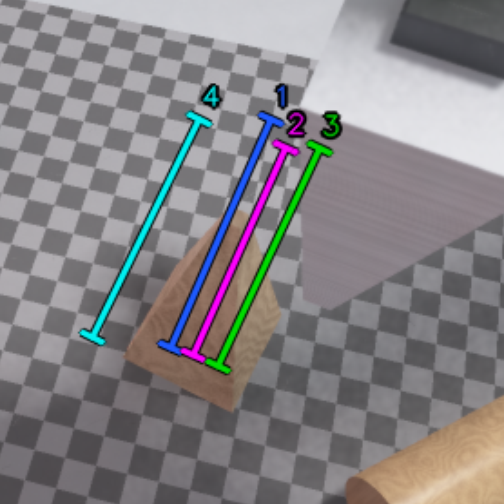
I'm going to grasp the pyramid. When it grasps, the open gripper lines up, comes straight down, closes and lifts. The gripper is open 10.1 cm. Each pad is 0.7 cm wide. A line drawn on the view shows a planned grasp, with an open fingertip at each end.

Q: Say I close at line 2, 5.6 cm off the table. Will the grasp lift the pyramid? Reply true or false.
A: true
